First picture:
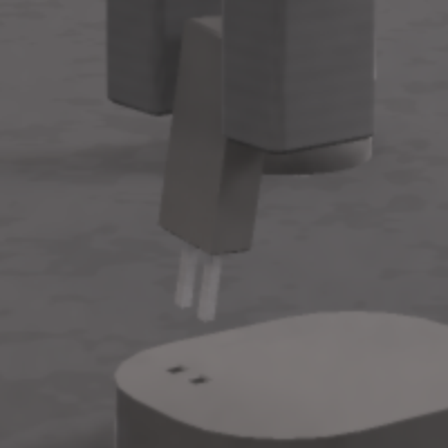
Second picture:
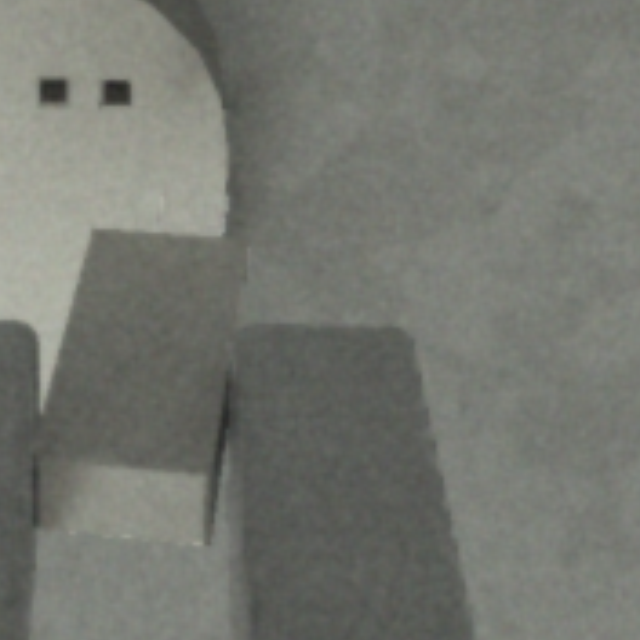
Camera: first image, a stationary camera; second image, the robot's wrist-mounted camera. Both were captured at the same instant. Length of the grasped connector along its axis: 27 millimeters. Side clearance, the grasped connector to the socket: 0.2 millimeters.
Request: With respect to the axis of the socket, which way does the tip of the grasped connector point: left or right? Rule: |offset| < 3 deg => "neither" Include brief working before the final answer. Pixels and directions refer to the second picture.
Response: Tip at (184, 200)
20 mm back along its center line: (138, 415)
If it were straight, that would be at (187, 393)
The difference has a component of 48.1 px left
At about 21.62 px/mm, that's 48.1 / 21.62 = 2.2 mm
Its back end leans asin(2.2 / 20) = 6° that way, so its tip points right
Answer: Right
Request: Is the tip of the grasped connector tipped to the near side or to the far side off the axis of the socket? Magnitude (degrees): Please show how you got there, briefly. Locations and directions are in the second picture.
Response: Tip at (184, 200)
20 mm back along its center line: (138, 415)
If it were straight, that would be at (187, 393)
The difference has a component of 25.7 px to the far side
At about 18.16 px/mm, that's 25.7 / 18.16 = 1.4 mm
Its back end leans asin(1.4 / 20) = 4° that way, so its tip points to the near side
Answer: Near side, 4 deg
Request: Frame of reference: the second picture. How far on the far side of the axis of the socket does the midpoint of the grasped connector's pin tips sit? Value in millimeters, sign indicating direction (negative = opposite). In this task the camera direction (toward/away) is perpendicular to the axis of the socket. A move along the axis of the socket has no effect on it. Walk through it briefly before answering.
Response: The second picture: tip at (184, 200), socket at (85, 93)
The first picture: tip at (194, 311), socket at (186, 373)
Let g be the gap along the axis, d the offset away from the second picture's camera, and s the offset to the right in the second picture
s ≈ 5.6 mm
In the second picture it looks 5.4 mm out along the axis: 0.41 g + 0.91 d - 0.05 s = 5.4
In the first picture it looks 5.6 mm out along the axis: 0.95 g + 0.19 d + 0.26 s = 5.6
Solving: g = 3.4 mm, d = 4.7 mm
Answer: 4.7
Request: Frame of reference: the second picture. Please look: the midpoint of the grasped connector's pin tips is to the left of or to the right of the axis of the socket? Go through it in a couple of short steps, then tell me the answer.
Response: Tip at (184, 200), socket at (85, 93)
Gap along the axis ≈ 3.4 mm
Pushed straight in, it lands at (184, 173)
Its miss has a component of 101.5 px right
Scale that way ≈ 18.12 px/mm
Offset = 101.5 / 18.12 = 5.6 mm
Answer: Right
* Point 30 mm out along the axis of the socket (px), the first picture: (188, 39)
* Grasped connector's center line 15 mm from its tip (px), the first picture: (215, 153)
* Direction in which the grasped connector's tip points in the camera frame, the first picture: [-0.15, 0.95, 0.27]
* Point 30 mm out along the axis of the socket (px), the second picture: (61, 376)
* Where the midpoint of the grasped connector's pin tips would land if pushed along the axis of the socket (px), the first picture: (193, 347)
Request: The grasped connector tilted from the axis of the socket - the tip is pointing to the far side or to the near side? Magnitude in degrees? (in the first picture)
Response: Far side, 3 deg
